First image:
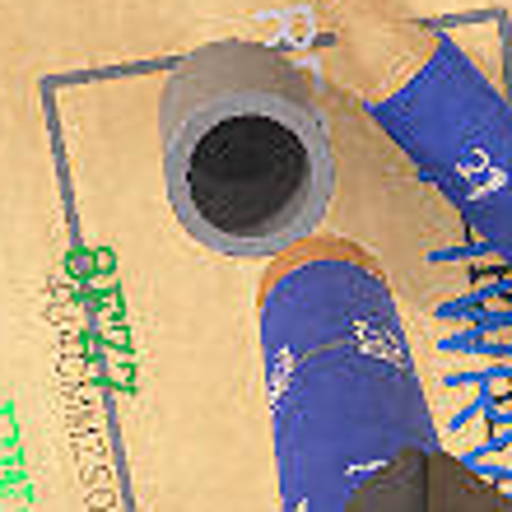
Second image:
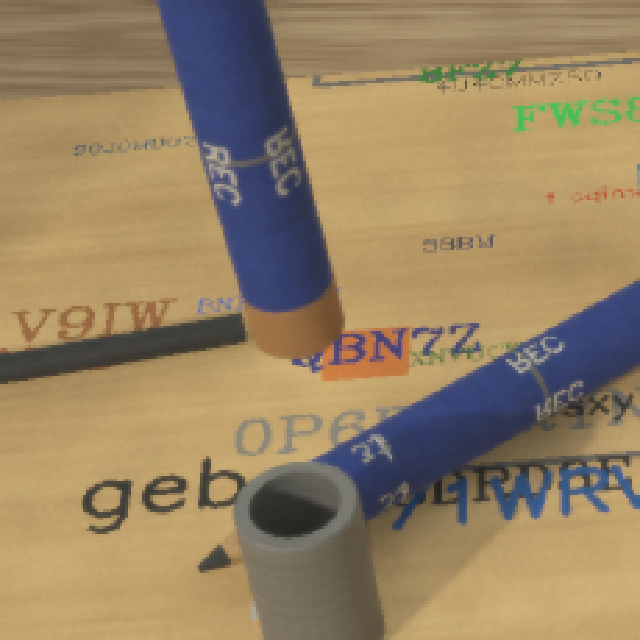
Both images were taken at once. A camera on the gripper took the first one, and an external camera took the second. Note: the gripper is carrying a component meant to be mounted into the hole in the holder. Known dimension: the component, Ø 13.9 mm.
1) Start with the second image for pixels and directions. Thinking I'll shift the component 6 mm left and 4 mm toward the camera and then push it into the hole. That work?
No. Swing the component's tail end 2° right, pivoting on its leading end. Then make that move, and push it straight in.
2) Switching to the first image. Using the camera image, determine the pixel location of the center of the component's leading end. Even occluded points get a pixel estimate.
[322, 298]
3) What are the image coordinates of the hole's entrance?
[250, 177]
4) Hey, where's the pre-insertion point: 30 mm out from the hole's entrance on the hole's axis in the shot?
[267, 249]
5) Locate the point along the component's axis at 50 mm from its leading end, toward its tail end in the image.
[359, 461]
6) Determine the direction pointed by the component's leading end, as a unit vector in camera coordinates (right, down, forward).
[-0.10, -0.40, 0.91]
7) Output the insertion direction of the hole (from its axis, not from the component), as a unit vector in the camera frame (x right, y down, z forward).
[-0.13, -0.43, 0.89]
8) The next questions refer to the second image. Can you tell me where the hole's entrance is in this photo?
[295, 504]
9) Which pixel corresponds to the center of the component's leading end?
[300, 331]
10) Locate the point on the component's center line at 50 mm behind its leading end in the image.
[229, 69]
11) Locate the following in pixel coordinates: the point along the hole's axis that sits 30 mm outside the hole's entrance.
[263, 365]
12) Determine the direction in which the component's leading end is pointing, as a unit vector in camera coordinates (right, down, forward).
[0.07, 0.71, 0.70]
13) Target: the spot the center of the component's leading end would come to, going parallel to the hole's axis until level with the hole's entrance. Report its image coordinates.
[331, 479]
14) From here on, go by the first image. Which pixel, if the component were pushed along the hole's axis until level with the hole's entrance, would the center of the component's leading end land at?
[298, 216]
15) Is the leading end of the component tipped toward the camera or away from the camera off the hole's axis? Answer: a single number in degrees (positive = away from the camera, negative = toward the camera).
+2
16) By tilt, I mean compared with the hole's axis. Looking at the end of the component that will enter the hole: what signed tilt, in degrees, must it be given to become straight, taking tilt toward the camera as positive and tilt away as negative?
2°
